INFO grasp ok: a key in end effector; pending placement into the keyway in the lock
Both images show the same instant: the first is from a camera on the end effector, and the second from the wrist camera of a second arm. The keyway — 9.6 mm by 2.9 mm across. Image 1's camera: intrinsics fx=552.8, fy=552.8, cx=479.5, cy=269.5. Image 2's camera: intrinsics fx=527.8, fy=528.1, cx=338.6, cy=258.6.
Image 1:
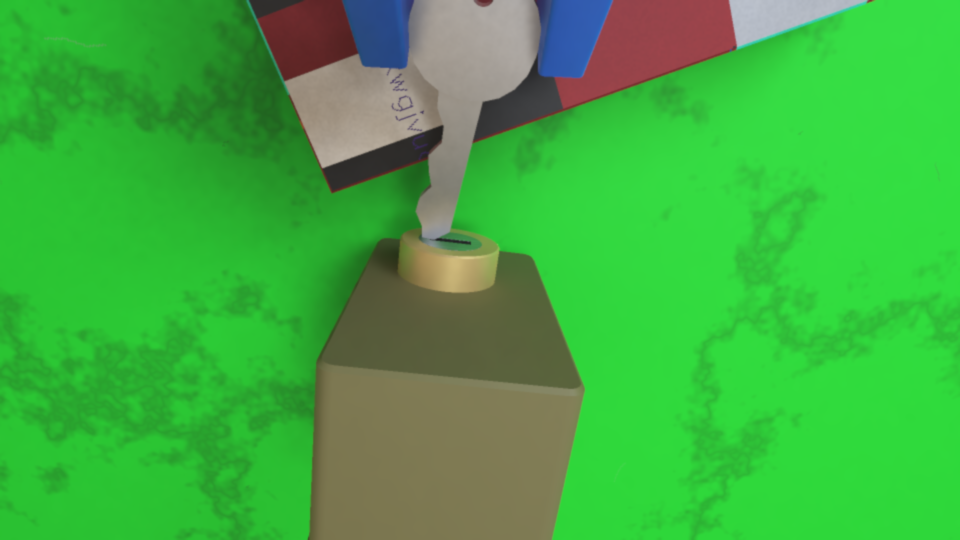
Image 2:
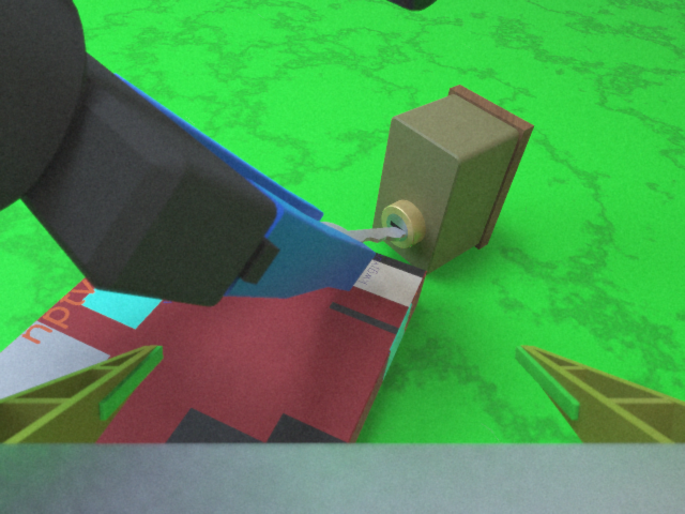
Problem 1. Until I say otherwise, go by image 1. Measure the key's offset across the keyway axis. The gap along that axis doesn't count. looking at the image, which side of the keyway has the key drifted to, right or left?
left

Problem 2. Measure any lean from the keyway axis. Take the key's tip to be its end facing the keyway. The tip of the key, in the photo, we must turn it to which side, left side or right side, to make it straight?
right

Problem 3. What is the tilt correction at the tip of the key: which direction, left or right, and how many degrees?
Right, 6°

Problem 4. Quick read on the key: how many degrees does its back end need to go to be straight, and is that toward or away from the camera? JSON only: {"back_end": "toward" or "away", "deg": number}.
{"back_end": "away", "deg": 19}

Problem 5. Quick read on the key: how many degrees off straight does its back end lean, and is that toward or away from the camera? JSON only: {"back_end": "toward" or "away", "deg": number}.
{"back_end": "toward", "deg": 19}

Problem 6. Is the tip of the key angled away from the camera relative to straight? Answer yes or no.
yes
